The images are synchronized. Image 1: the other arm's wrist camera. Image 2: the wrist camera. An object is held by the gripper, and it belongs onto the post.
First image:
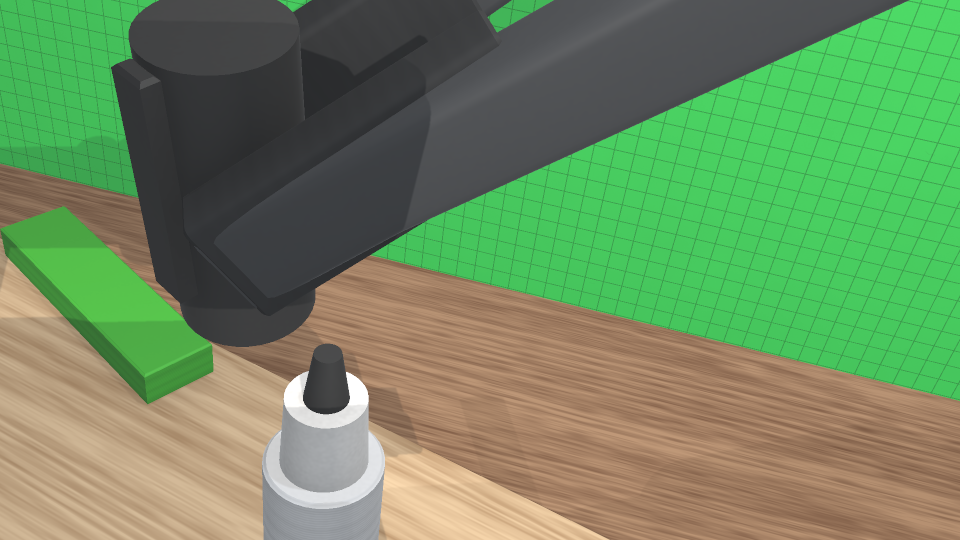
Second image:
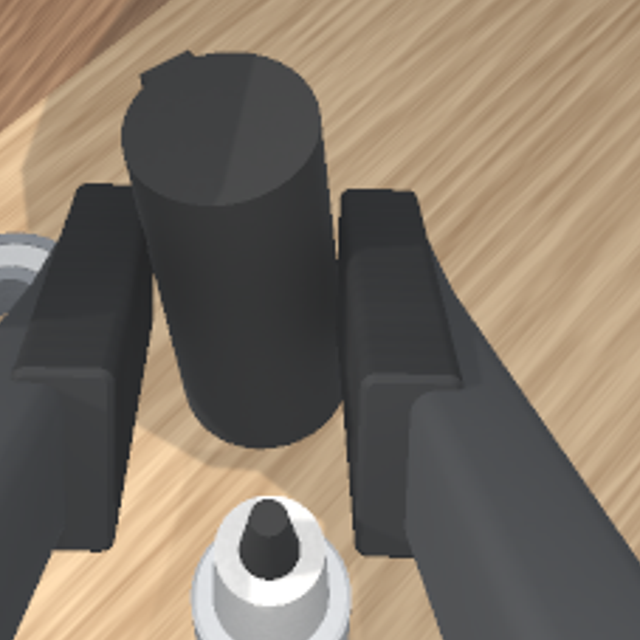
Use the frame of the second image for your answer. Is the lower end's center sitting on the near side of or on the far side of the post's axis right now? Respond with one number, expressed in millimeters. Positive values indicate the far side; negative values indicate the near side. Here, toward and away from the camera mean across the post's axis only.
11.1
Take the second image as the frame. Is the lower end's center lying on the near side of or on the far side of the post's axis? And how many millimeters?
11.1 mm to the far side
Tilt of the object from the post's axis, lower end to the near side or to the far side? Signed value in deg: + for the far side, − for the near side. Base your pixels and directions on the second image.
-4
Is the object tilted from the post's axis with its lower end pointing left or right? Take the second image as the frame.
right
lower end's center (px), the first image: [248, 299]
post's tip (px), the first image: [328, 353]
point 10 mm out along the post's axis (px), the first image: [329, 300]
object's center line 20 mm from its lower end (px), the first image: [234, 184]
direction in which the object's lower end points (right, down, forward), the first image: [-0.07, 0.72, 0.69]
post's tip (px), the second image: [268, 517]
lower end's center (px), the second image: [266, 374]
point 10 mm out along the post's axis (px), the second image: [267, 479]
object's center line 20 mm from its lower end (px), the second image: [246, 266]
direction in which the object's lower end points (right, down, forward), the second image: [0.09, 0.71, 0.70]
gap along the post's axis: 11.6 mm
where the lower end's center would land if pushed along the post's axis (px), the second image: [267, 422]
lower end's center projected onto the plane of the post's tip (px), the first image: [250, 361]
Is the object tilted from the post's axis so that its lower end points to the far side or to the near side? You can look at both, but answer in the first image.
far side
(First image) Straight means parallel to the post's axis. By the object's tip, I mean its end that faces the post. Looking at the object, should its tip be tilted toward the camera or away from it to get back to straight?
toward
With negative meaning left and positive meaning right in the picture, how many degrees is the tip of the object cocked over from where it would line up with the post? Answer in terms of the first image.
4°
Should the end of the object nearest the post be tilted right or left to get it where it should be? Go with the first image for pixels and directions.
left
